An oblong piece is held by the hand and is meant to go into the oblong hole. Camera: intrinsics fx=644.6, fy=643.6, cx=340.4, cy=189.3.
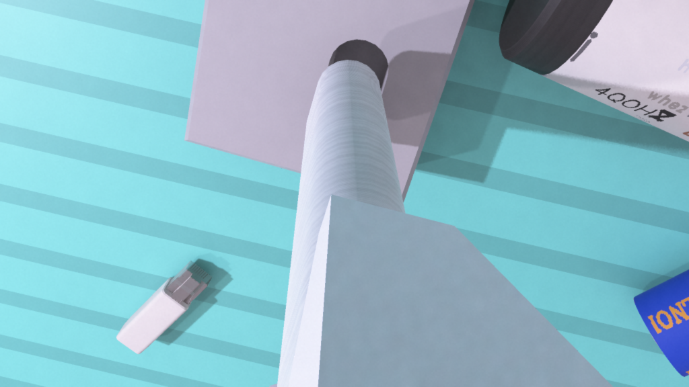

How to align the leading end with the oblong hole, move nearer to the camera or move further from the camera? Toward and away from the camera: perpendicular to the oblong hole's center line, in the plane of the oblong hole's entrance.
Nearer
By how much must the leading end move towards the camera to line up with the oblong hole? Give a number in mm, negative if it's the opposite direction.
+1.8
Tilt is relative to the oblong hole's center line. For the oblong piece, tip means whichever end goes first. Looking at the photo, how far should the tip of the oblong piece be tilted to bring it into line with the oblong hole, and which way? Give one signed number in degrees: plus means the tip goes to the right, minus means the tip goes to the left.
7°
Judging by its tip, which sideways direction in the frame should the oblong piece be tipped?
Right
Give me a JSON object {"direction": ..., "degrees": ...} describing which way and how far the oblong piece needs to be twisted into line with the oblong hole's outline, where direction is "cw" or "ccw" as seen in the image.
{"direction": "ccw", "degrees": 2}
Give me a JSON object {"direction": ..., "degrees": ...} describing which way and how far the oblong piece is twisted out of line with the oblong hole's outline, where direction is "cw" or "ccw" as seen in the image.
{"direction": "cw", "degrees": 2}
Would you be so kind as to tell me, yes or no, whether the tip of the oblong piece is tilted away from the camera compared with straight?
Yes
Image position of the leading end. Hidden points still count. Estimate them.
[342, 110]
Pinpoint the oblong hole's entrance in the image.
[353, 87]
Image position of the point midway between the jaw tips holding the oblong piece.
[349, 321]
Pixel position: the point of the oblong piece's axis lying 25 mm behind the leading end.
[343, 143]
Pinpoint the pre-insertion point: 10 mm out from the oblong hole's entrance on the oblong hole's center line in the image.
[350, 98]
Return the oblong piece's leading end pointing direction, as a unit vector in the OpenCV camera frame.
[-0.01, -0.45, 0.89]
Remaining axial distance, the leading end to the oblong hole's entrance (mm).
16.5 mm
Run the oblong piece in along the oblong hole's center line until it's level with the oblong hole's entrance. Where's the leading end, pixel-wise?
[348, 91]
